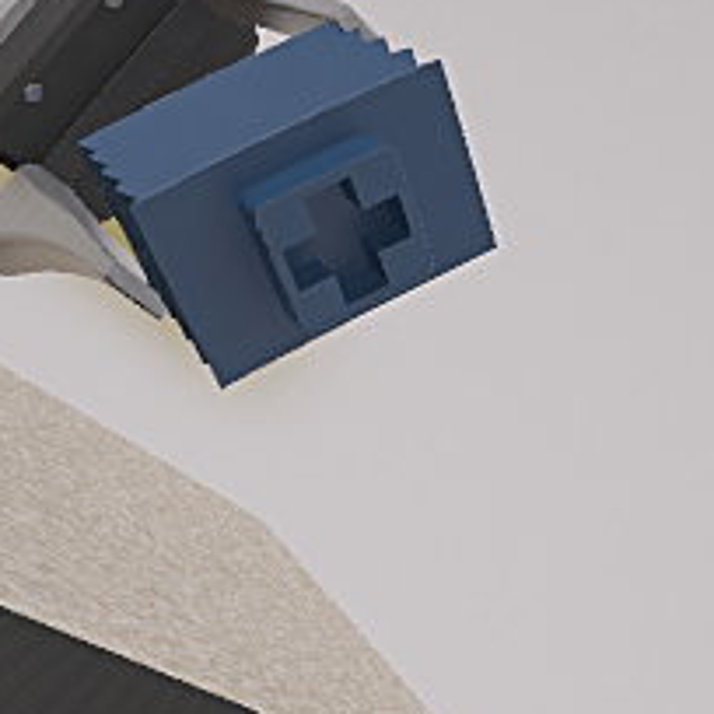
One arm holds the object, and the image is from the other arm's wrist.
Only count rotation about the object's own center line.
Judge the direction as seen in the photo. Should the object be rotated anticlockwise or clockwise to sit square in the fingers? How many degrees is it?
23° anticlockwise

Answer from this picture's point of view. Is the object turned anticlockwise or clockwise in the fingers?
clockwise

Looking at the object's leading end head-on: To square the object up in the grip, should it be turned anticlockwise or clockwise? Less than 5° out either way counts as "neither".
anticlockwise

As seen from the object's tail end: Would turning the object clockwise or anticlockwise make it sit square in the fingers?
clockwise
